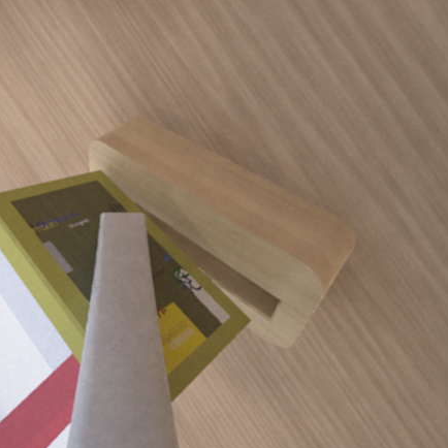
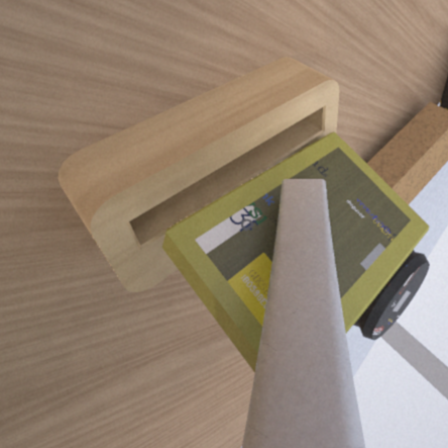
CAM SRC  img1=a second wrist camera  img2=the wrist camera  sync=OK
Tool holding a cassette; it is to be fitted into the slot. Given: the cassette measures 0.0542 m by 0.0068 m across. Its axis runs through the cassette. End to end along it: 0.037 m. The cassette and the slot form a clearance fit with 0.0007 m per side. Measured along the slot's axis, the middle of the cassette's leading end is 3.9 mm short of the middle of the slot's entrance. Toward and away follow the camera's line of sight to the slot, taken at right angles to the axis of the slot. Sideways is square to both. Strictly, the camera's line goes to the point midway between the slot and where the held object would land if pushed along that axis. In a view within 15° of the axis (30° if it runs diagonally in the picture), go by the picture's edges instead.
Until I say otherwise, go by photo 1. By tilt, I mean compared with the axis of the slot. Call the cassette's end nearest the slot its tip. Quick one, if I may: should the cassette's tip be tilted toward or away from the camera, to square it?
Toward
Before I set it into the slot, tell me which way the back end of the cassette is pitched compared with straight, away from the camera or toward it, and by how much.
Toward the camera by 18°
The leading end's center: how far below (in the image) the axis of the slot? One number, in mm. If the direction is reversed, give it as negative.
-2.4
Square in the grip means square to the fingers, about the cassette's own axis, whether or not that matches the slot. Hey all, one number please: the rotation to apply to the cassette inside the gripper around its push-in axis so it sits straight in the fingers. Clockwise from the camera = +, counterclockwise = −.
-10°
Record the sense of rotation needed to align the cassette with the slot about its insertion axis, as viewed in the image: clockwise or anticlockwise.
anticlockwise
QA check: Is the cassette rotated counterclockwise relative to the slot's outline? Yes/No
No
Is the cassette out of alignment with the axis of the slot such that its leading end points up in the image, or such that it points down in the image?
down
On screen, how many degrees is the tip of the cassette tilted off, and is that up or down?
10°, down
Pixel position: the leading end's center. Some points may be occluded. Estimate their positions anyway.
(162, 243)
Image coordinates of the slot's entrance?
(177, 243)
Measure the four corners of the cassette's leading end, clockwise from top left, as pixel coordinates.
(102, 172), (248, 318), (236, 332), (96, 187)
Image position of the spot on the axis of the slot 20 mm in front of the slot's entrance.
(124, 291)
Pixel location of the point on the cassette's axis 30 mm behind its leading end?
(74, 288)
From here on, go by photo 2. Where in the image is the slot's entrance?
(244, 168)
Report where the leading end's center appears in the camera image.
(261, 177)
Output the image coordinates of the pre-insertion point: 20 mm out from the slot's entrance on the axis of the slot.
(301, 216)
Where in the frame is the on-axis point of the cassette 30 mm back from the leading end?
(348, 274)
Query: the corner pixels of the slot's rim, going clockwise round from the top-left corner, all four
(130, 223), (324, 107), (323, 130), (141, 247)
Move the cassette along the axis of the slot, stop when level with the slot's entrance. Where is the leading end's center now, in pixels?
(251, 169)
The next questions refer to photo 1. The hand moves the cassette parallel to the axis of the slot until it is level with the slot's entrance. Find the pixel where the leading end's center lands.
(171, 235)
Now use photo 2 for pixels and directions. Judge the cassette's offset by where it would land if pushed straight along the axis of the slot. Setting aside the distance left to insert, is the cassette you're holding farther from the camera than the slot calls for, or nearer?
Farther
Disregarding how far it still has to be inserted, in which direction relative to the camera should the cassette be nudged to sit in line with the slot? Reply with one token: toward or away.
toward
